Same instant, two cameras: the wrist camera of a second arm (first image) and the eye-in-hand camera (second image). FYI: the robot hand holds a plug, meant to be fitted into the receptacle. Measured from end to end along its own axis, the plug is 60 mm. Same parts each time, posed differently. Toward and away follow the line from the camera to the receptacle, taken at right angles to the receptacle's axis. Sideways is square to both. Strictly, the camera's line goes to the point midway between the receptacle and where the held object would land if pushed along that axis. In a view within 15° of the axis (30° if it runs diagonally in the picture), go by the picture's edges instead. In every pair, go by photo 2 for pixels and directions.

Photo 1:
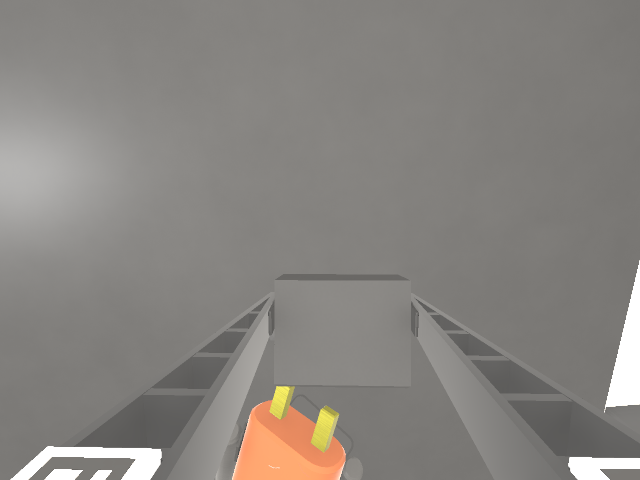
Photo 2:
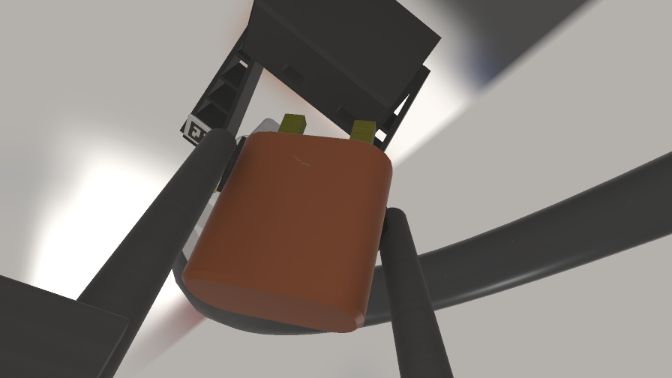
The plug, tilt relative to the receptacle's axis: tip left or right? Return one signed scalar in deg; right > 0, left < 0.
-15
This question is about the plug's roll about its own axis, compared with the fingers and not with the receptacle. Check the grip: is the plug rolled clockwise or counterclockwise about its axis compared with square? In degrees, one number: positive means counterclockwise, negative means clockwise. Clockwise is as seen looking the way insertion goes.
+30
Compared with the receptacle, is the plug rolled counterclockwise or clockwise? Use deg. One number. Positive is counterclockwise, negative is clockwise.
+30
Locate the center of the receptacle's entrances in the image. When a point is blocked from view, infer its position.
x=320, y=96
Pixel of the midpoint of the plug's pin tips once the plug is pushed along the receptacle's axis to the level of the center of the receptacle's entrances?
x=342, y=106
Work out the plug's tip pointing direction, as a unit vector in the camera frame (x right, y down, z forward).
[0.23, -0.80, 0.56]

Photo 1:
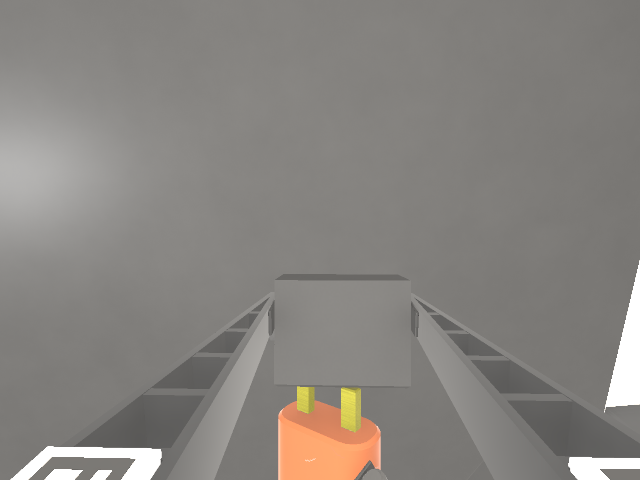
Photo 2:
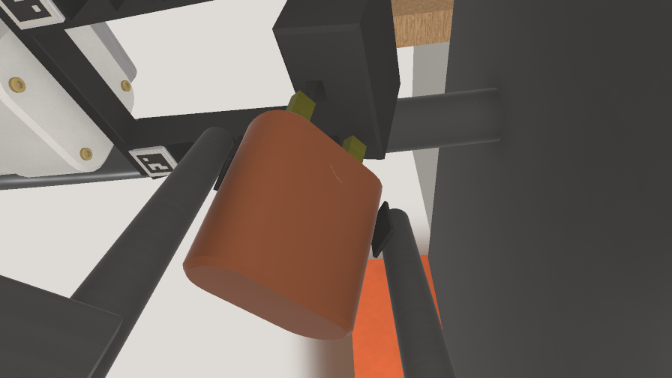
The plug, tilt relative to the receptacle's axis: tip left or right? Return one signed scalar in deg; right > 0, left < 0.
0
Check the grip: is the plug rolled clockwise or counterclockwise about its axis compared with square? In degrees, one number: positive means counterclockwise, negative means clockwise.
-19
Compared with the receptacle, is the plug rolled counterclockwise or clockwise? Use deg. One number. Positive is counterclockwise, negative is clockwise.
+35
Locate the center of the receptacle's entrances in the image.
x=325, y=118
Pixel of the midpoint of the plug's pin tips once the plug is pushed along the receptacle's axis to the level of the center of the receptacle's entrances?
x=331, y=119
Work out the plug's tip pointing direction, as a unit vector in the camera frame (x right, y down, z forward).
[0.23, -0.80, 0.56]
